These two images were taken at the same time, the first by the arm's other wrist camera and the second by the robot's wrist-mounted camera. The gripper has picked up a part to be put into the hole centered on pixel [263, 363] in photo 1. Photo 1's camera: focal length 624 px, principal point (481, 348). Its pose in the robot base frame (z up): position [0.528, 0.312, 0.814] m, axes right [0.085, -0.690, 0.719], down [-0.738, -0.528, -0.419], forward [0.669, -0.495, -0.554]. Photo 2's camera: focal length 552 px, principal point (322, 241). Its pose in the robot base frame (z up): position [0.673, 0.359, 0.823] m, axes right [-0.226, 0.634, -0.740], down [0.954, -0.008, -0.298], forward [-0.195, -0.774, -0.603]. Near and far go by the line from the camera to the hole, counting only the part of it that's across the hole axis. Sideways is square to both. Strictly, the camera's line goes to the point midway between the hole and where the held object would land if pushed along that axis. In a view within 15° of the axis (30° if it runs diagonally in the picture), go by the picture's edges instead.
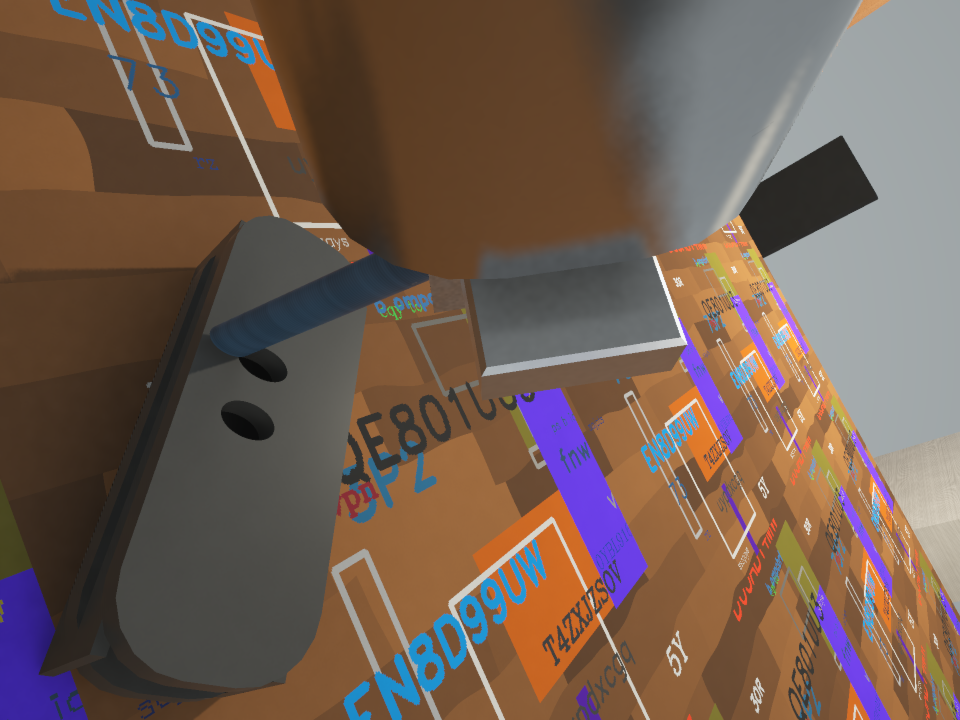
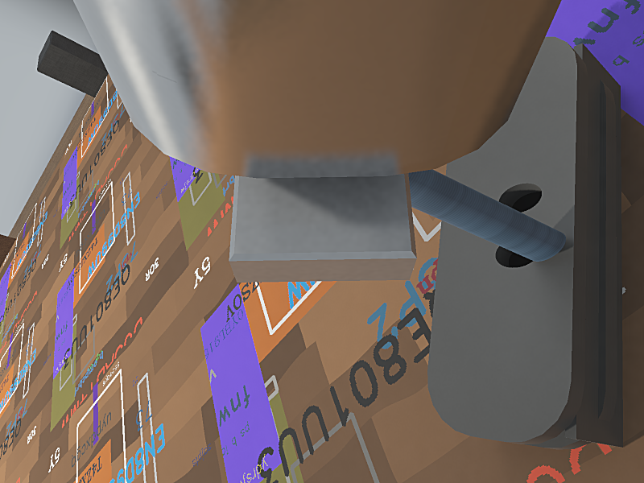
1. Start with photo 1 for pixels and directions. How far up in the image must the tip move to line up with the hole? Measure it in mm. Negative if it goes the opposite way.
-9.5
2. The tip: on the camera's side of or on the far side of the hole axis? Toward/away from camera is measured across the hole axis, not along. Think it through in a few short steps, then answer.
Photo 1: tip at (231, 341), hole at (263, 363)
Photo 2: tip at (546, 246), hole at (516, 252)
Let g be the gap along the axis, d the offset away from photo 1's camera, and s the offset downward in photo 1
s ≈ -9.5 mm
In photo 1 it looks -2.3 mm out along the axis: 0.64 g + 0.77 d + 0.03 s = -2.3
In photo 2 it looks -5.3 mm across the axis (down is positive): 1.0 d + 0.07 s = -5.3
Solving: g = 2.4 mm, d = -4.6 mm
Answer: Camera's side
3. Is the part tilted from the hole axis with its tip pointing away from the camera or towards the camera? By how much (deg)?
Towards, 3°
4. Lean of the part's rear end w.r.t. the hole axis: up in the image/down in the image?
Down
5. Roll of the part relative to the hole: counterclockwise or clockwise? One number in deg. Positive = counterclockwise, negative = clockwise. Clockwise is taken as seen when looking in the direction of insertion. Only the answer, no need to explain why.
14
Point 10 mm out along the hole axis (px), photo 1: (283, 347)
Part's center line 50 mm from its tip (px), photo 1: (383, 274)
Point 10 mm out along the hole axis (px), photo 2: (498, 242)
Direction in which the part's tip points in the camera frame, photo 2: [0.85, 0.32, 0.43]
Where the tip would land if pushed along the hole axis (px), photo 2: (551, 249)
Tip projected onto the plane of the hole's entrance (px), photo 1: (226, 345)
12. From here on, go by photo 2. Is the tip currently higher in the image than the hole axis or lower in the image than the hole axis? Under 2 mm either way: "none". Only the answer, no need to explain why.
Higher
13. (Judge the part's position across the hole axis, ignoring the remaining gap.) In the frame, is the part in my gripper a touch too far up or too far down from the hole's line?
up
